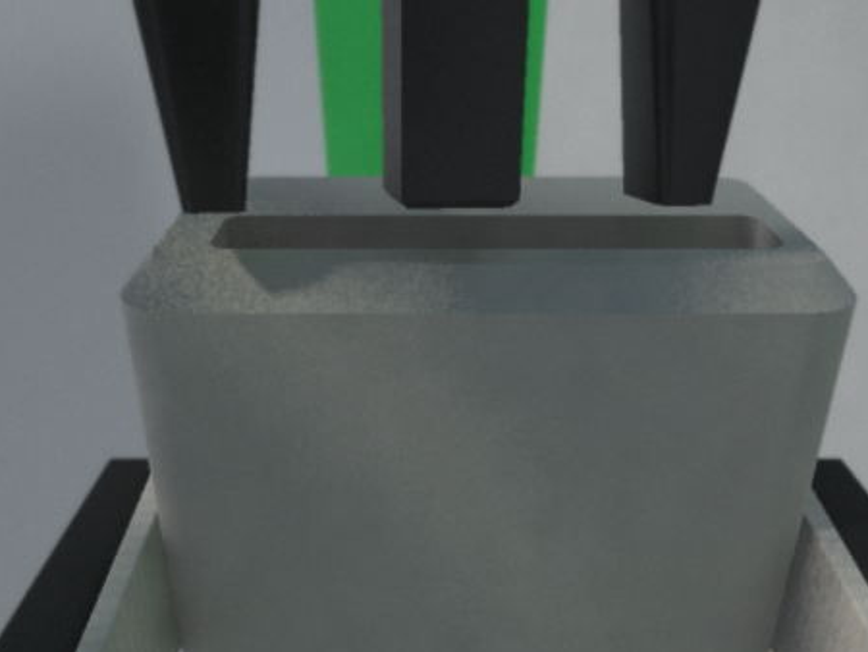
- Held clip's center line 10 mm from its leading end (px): [451, 27]
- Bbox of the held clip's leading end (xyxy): [181, 192, 715, 213]
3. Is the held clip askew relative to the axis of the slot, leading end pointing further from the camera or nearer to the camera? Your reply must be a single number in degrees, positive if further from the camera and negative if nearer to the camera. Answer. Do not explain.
-7
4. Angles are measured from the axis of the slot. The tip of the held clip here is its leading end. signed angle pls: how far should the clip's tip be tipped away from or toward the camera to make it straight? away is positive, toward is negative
+7°
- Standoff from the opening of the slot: 3 mm
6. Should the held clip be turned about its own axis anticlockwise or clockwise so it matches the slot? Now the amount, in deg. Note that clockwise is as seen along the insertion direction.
11° clockwise
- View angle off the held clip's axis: 83°
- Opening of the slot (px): [494, 231]
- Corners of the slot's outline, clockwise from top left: [227, 214], [755, 214], [790, 249], [206, 249]
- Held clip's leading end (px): [448, 202]
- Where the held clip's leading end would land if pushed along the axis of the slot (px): [448, 246]
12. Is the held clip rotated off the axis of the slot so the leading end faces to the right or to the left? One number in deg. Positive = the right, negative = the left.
0
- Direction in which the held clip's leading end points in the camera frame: [-0.01, 0.89, 0.46]
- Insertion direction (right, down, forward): [0.00, 0.82, 0.57]
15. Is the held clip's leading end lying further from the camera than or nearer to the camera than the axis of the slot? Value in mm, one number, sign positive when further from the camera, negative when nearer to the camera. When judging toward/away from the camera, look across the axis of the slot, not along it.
-4
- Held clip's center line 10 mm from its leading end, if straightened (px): [451, 28]
